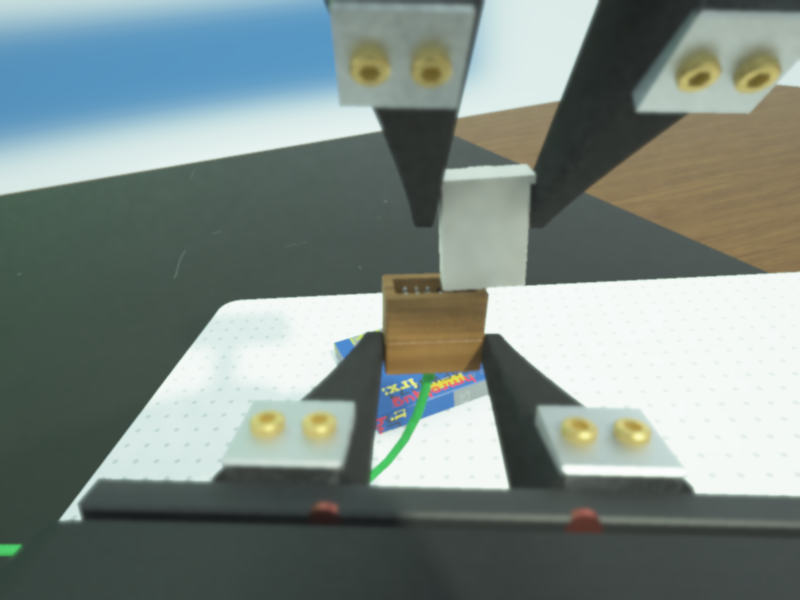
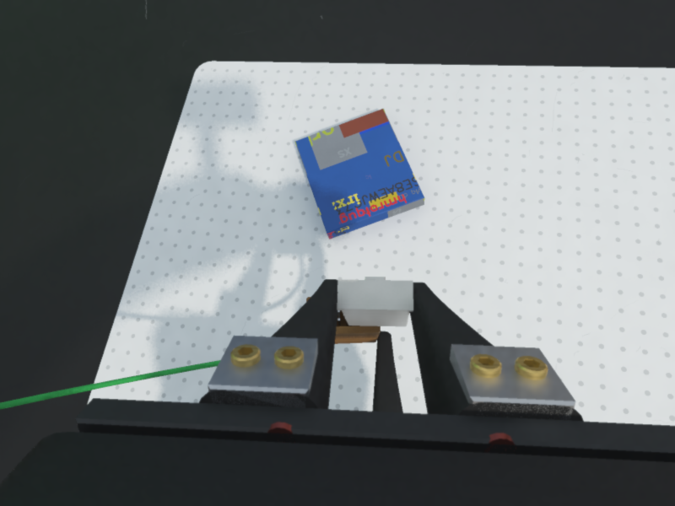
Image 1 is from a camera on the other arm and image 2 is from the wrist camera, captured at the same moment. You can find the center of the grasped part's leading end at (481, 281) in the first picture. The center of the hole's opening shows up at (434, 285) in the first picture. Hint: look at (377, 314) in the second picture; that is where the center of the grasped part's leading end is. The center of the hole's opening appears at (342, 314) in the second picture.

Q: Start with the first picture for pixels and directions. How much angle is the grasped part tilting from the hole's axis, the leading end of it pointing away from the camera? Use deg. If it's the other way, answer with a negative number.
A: +1.6
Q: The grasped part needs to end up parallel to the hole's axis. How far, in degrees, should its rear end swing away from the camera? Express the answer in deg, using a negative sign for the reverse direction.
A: +1.6
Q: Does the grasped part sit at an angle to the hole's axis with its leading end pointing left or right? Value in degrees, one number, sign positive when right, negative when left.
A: +4.7
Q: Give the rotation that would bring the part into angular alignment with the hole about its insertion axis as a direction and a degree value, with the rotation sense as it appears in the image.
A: anticlockwise 4.3 deg
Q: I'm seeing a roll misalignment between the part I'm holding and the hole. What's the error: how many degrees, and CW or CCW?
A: 4.3° CW
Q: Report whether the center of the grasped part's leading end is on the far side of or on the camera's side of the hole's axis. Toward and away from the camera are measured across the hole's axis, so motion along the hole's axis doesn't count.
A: Far side
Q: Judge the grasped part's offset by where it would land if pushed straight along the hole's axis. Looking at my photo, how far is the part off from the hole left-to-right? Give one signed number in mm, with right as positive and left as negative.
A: +12 mm
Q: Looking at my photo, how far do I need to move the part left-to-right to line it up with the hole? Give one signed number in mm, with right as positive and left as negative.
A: -12 mm
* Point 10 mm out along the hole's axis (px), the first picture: (436, 249)
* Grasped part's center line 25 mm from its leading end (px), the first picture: (483, 188)
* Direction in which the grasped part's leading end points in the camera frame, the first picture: [0.06, 0.87, 0.49]
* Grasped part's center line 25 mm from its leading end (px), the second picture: (375, 297)
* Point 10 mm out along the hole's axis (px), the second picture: (342, 307)
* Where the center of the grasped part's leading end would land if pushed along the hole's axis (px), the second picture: (377, 315)
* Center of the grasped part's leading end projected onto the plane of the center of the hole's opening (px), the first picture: (481, 285)
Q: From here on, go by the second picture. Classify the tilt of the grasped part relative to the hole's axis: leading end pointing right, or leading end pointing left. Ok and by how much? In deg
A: Right, 4.9 degrees
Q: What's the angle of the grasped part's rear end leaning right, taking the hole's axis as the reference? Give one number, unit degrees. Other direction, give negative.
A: -4.9
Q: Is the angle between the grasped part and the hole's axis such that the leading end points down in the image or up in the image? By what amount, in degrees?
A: Up, 0.6 degrees
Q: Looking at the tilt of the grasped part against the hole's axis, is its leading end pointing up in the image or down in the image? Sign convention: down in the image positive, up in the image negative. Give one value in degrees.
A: -0.6
